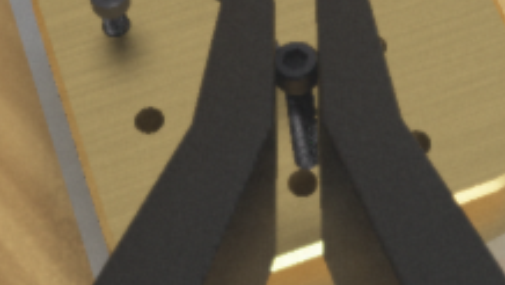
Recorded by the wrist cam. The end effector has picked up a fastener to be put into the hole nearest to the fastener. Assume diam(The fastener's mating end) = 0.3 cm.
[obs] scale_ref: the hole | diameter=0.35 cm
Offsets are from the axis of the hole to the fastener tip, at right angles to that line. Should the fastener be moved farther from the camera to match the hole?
Yes

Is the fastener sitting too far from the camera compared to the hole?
No

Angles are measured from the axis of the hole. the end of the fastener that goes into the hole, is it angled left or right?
right

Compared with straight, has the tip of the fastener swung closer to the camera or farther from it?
closer
